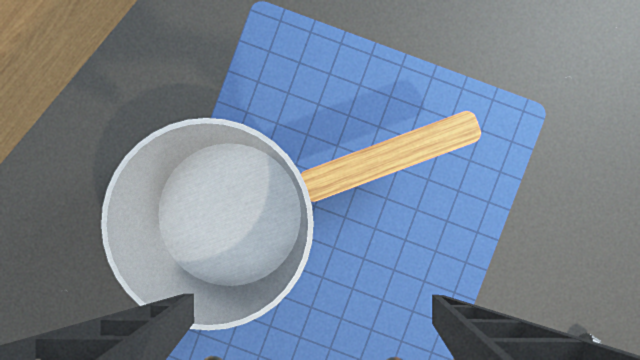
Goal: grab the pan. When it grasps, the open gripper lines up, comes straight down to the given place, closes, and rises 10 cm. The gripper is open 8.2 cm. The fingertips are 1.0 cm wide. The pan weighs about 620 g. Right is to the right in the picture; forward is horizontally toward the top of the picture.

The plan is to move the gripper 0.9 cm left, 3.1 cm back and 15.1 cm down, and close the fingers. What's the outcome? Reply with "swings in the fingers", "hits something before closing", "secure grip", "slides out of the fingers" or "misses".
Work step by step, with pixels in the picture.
Open fingertips: (248, 282) and (363, 282)
Their height above the table: 5.1 cm
Way in: clear.
The fingers overlap it by 1.8 cm from their tips.
Width at the pads: 1.3 cm
Once gripped, the pads press on it about 35° from head-on.
Weight: about 620 g
Center of mass: (231, 214), 6.5 cm horizontally from the middle of where it's gripped
That's more twist than the pads can resist.
Answer: swings in the fingers

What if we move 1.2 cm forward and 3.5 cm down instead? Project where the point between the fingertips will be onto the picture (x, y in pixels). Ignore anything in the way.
(315, 253)

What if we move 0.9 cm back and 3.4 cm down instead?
(315, 303)
